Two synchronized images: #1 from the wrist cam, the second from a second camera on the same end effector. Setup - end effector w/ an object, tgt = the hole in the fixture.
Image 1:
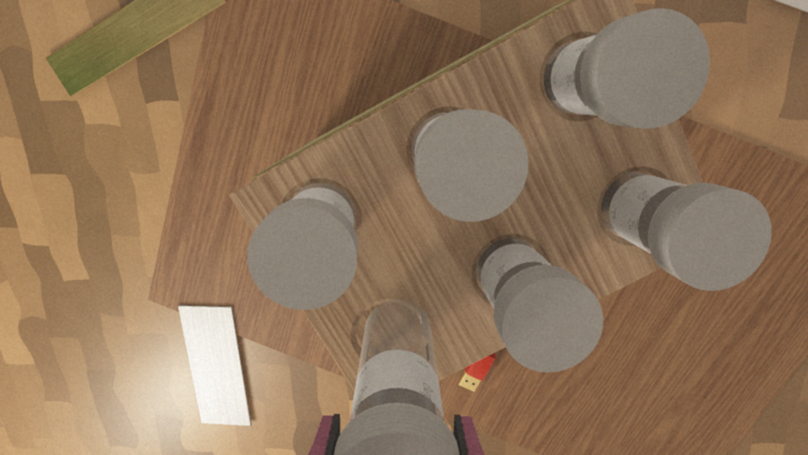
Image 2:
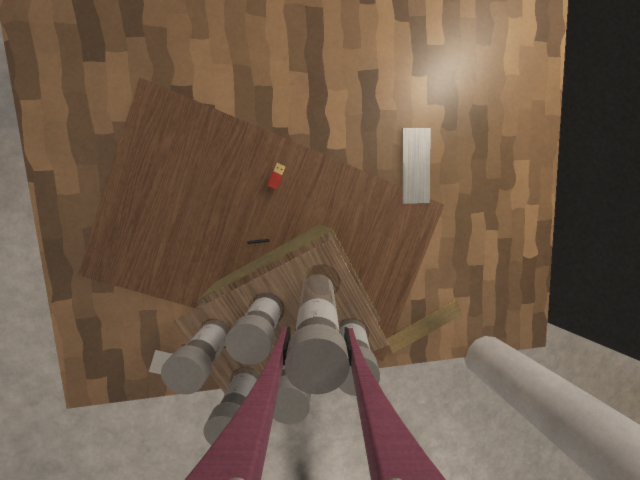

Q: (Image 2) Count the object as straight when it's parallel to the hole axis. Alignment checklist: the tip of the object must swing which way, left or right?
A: right
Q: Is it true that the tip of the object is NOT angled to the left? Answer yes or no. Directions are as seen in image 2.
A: no
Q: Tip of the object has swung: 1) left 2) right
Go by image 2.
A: 1
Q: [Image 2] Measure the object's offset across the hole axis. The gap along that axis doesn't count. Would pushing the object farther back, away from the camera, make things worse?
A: Yes
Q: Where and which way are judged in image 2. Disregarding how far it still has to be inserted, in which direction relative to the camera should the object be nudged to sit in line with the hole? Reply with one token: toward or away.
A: toward
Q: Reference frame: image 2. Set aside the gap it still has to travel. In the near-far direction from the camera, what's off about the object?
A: It's too far from the camera.
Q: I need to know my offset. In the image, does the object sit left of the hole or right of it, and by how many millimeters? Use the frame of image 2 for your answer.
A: Left of it, 2.7 mm
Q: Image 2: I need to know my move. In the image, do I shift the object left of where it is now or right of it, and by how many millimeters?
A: Right of it, 2.7 mm
